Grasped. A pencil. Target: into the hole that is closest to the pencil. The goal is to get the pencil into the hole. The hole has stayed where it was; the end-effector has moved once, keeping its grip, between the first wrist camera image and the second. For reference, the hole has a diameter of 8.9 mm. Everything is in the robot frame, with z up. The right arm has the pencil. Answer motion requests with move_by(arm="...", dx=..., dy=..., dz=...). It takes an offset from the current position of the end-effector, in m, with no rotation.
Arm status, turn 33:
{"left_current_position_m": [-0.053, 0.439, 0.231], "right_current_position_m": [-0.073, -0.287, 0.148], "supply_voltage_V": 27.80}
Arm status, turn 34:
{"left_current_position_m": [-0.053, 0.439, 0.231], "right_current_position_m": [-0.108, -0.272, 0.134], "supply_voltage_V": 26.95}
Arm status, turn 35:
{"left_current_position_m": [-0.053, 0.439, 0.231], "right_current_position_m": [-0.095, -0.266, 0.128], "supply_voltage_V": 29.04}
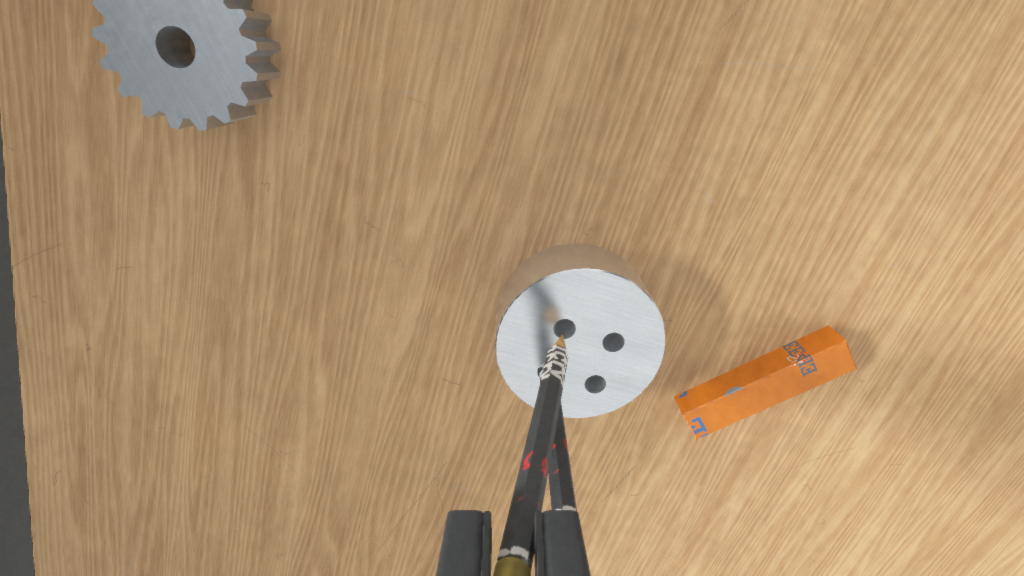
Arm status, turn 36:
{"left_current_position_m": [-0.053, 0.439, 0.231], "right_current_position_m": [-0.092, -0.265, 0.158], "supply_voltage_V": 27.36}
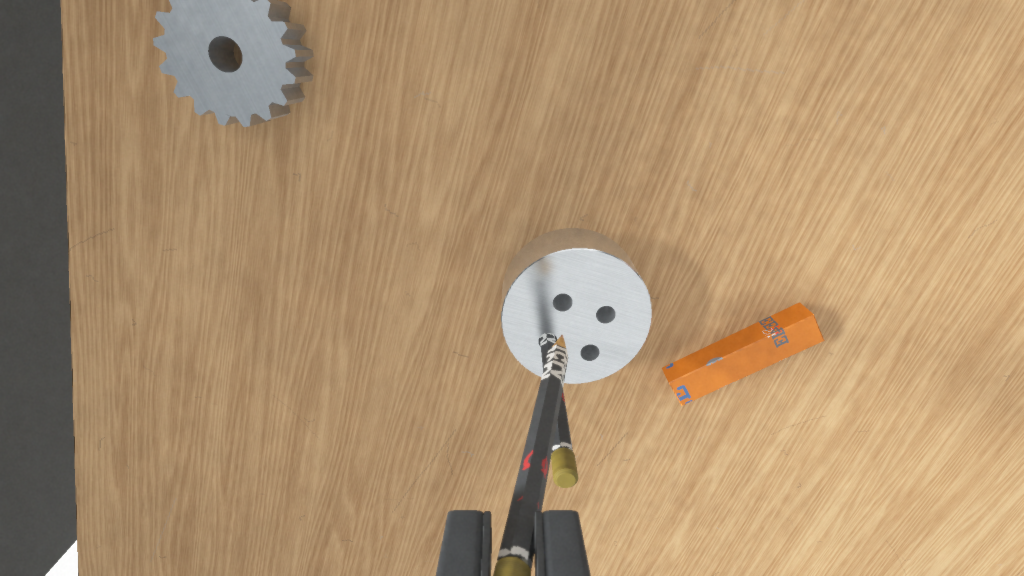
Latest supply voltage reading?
27.36 V
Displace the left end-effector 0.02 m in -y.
move_by(arm="left", dx=0.000, dy=-0.020, dz=0.000)
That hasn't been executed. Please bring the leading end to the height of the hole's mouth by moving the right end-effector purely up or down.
move_by(arm="right", dx=0.000, dy=0.000, dz=-0.033)
